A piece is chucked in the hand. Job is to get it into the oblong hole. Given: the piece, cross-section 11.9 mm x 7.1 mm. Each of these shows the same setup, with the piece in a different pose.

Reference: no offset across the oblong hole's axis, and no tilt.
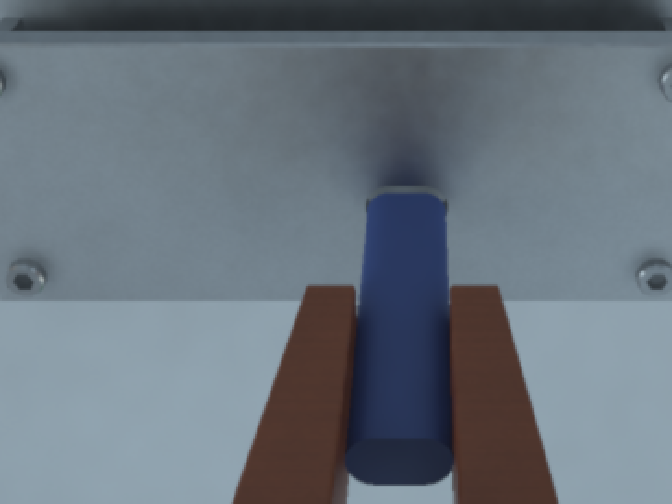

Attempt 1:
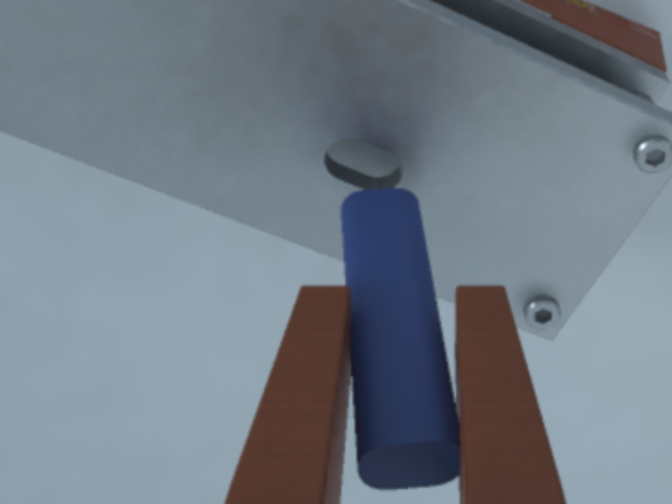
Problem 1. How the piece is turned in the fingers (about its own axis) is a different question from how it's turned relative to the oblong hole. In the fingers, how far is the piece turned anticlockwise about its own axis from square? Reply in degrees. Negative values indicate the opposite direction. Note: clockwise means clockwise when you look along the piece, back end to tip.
0

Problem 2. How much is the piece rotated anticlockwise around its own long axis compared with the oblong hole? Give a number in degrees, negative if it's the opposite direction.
+27

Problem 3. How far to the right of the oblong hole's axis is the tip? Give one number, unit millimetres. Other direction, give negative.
+2.5
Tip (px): (380, 208)
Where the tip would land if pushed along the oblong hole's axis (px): (379, 187)

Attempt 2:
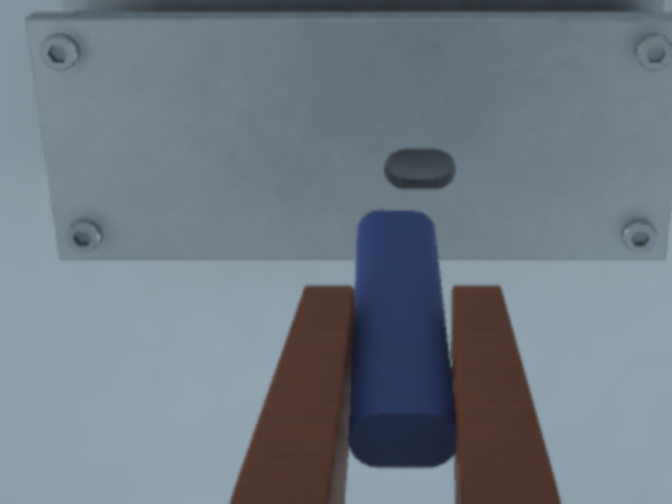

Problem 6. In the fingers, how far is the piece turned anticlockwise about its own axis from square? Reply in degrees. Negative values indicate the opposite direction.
-2

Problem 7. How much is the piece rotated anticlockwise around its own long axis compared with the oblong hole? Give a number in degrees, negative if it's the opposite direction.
-2

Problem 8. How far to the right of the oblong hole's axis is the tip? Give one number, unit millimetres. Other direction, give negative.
-3.5
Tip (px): (396, 231)
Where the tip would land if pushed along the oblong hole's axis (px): (399, 167)

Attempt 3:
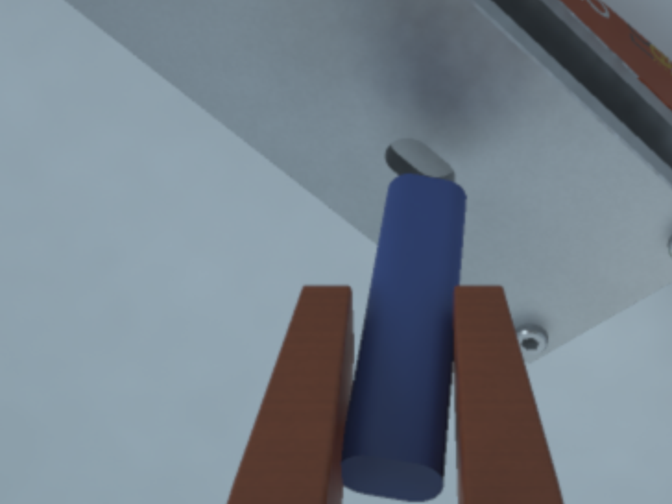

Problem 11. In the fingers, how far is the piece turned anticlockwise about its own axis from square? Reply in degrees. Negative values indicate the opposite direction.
-9

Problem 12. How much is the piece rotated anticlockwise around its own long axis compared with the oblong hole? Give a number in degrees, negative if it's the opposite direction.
+35

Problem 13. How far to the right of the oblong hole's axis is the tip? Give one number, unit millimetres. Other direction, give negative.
+1.9
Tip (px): (427, 195)
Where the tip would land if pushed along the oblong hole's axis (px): (434, 156)

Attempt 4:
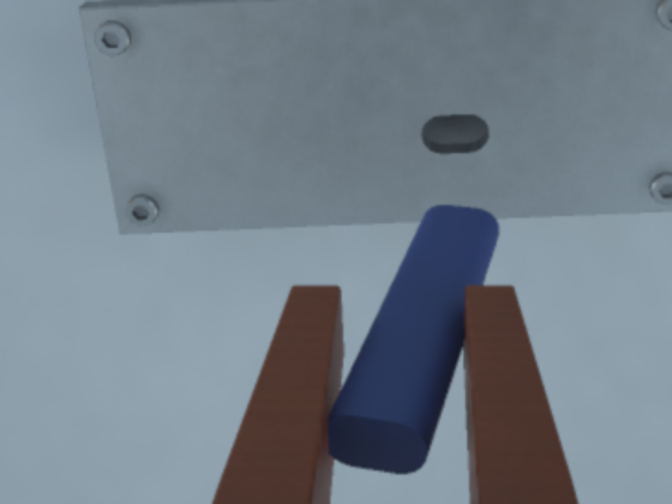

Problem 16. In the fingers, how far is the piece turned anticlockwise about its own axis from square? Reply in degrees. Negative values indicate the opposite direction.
0

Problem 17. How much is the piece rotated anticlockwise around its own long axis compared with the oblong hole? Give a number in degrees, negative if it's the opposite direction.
-3
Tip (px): (460, 227)
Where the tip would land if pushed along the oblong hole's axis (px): (455, 133)

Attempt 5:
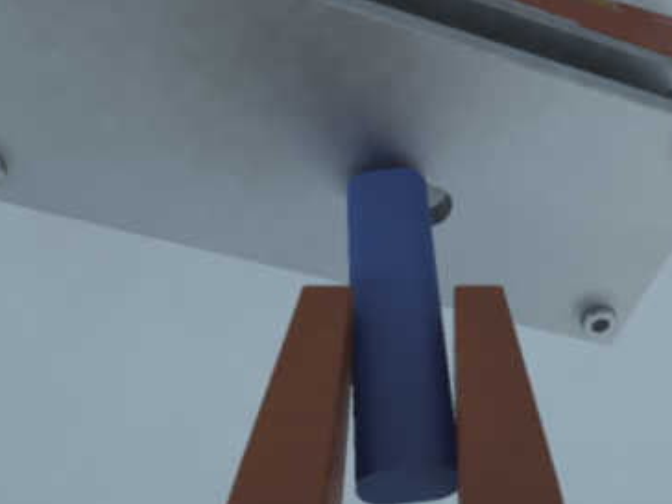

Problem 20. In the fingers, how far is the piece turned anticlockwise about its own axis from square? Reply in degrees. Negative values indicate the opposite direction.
+4

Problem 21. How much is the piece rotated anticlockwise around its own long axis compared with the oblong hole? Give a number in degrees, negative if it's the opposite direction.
+28

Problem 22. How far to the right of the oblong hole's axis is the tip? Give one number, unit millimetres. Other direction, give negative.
-3.5
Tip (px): (386, 187)
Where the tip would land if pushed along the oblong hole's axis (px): (386, 184)

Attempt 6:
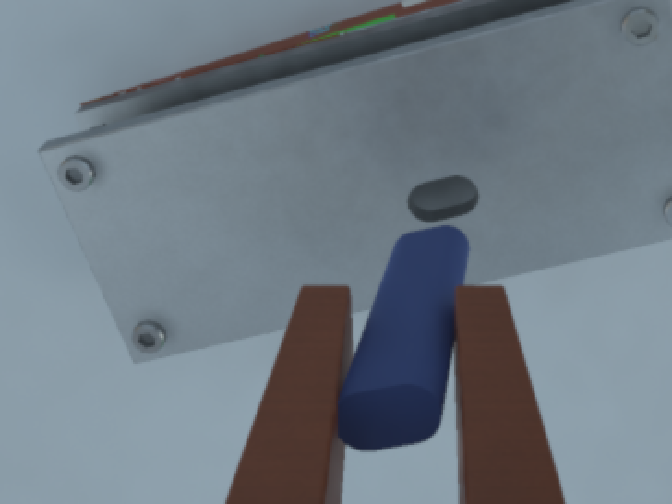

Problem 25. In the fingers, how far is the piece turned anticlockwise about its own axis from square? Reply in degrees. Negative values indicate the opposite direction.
+14

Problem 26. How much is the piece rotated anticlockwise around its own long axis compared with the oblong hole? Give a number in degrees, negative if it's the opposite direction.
-1

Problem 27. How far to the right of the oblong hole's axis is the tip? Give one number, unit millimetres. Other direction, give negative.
-1.5
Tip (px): (431, 250)
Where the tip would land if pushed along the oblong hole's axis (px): (434, 189)

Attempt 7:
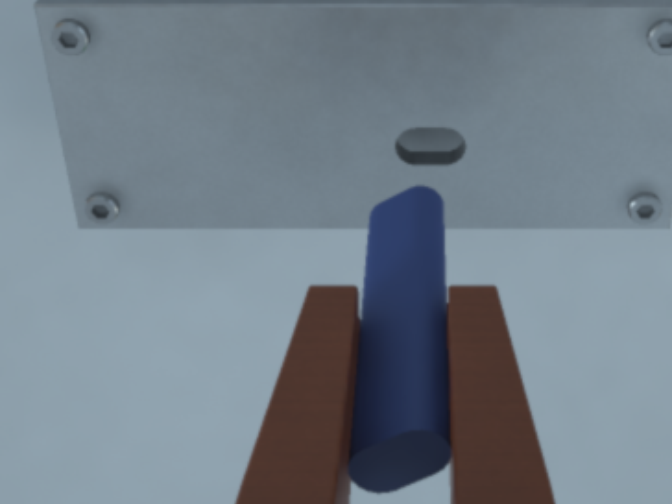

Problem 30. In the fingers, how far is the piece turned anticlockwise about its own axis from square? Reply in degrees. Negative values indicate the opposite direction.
+30

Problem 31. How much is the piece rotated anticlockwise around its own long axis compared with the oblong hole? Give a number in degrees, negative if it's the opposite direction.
+30

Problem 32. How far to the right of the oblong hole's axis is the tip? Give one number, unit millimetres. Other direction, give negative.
-3.8
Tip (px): (406, 212)
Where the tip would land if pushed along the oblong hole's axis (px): (408, 121)
